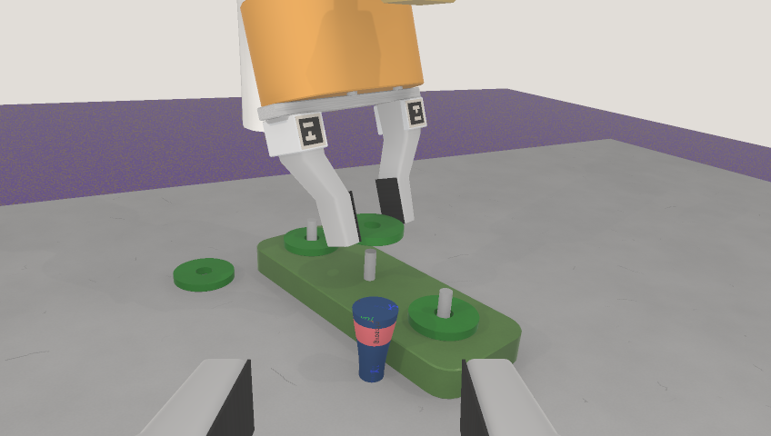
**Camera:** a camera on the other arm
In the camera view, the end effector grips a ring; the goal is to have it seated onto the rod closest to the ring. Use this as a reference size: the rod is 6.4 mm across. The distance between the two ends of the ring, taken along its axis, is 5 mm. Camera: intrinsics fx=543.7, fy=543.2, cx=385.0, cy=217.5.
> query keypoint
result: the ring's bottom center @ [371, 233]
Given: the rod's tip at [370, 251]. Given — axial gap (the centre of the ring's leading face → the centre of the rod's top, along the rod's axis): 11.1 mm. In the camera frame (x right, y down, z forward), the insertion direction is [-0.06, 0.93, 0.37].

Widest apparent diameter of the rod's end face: 11 px
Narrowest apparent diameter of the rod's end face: 5 px
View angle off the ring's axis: 67 degrees
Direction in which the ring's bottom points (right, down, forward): [-0.06, 0.93, 0.37]
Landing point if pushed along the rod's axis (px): [370, 251]
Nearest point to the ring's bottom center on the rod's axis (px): [371, 232]
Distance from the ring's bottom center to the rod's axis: 0.8 mm
